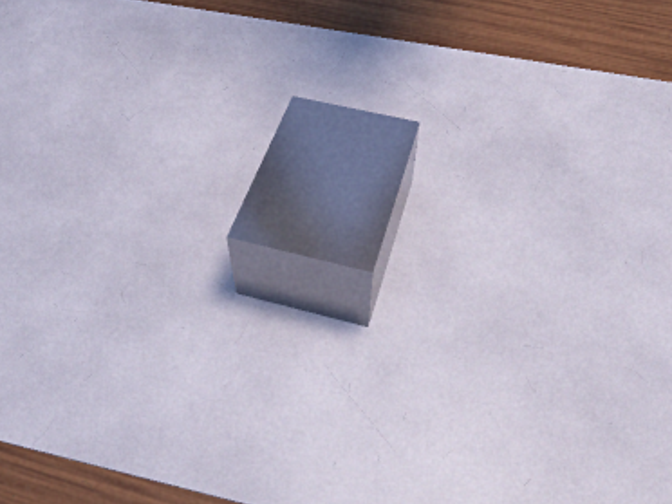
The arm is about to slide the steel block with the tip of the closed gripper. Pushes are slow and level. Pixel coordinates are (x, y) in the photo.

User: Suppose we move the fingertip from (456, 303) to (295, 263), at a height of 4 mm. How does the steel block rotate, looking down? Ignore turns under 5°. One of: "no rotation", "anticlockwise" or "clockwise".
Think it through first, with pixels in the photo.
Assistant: In the photo, it goes mostly left.
The center of mass is at (328, 207). Projected to the push's height, it's at (328, 229).
The push's line passes below the center of mass.
Pushing left, below the center of mass, turns it clockwise.
Answer: clockwise
